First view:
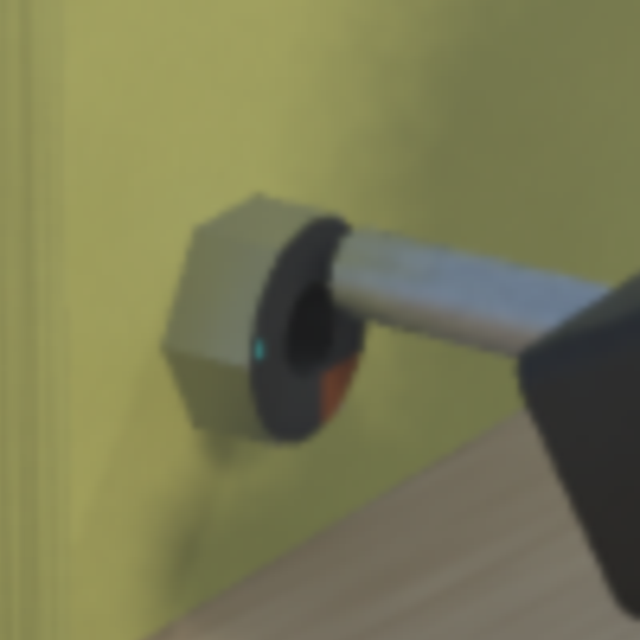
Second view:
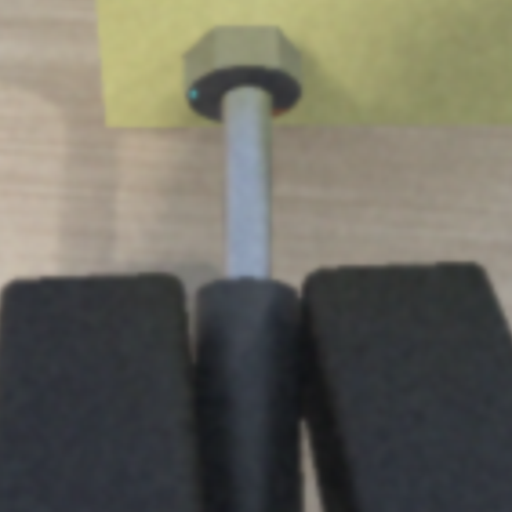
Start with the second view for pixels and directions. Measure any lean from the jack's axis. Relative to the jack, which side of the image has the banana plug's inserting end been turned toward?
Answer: Right
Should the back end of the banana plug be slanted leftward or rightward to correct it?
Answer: It should be slanted rightward.
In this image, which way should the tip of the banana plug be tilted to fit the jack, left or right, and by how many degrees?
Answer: Left, 2 degrees
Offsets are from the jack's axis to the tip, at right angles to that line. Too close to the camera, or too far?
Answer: Too close.
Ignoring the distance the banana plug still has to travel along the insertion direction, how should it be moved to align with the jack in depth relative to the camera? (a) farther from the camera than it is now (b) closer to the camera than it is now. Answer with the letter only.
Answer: a
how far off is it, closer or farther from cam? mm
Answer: closer, 3.2 mm
